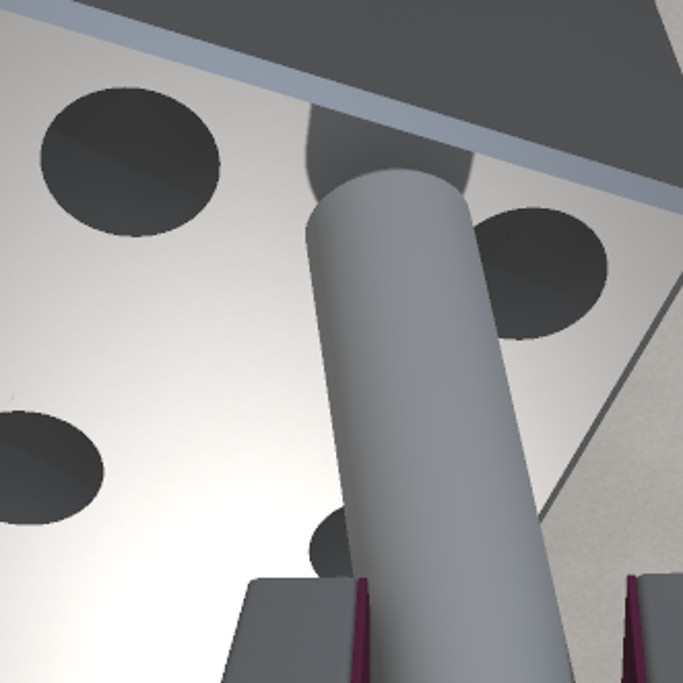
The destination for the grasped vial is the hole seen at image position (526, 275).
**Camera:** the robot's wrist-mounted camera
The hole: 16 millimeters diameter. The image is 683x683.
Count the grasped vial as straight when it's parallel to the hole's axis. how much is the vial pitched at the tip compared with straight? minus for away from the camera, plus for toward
+13.1°

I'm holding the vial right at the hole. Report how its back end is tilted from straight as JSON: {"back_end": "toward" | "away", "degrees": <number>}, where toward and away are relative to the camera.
{"back_end": "away", "degrees": 13.1}

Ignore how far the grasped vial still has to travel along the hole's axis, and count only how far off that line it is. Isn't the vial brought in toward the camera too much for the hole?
Yes

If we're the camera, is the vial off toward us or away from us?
toward us

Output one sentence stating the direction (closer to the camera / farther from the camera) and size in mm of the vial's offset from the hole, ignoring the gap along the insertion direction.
The vial is 11.1 mm closer to the camera.

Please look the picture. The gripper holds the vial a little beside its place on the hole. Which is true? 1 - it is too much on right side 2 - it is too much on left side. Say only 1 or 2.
2

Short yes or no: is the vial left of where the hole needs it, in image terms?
Yes

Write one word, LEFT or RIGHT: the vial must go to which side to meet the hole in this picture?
RIGHT

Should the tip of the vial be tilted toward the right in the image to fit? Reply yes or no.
yes

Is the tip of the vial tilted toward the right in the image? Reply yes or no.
no

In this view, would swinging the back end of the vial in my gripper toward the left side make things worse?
No
